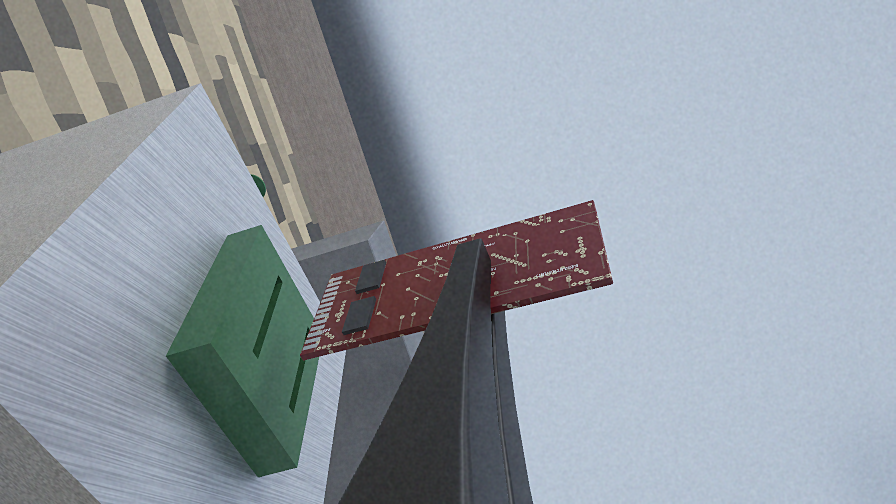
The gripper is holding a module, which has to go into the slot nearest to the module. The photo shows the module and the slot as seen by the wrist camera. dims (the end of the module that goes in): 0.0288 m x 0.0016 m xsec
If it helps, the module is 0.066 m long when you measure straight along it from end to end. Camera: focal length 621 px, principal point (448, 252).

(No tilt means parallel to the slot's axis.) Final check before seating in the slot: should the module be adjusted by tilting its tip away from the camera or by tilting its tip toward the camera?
It should be adjusted by tilting its tip 8° toward the camera.
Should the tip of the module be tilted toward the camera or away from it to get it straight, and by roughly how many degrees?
Toward the camera, 8°
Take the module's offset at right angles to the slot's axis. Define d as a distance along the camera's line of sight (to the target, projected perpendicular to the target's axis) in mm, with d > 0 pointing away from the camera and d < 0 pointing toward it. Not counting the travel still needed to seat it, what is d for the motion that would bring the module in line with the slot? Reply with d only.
3.6
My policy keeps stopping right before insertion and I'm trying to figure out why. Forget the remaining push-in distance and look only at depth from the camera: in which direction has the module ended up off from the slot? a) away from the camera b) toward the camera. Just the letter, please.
b
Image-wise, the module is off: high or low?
Low
